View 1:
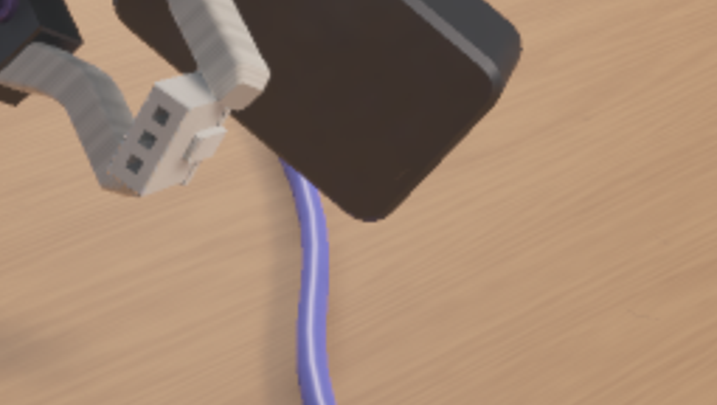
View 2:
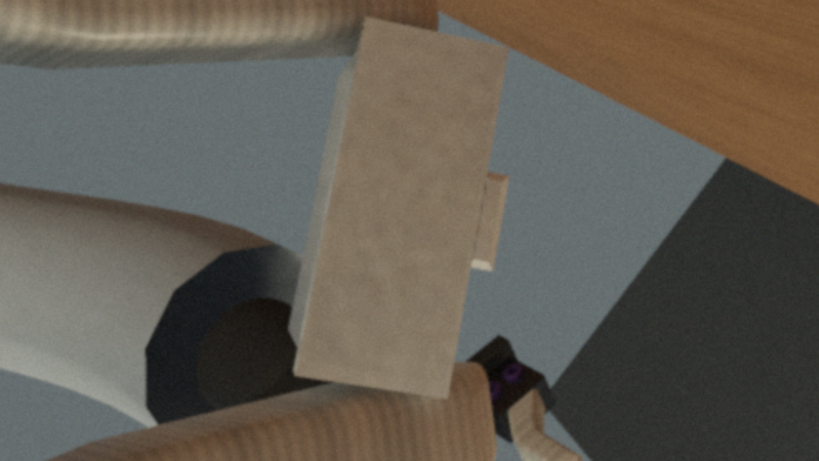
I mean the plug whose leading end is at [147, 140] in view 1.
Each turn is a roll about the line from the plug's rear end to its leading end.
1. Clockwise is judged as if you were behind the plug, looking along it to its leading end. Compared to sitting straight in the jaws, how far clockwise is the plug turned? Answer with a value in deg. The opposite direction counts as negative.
18
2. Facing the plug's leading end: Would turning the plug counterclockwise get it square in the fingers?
No
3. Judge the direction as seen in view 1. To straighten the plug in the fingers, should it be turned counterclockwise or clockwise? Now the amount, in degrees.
18° clockwise
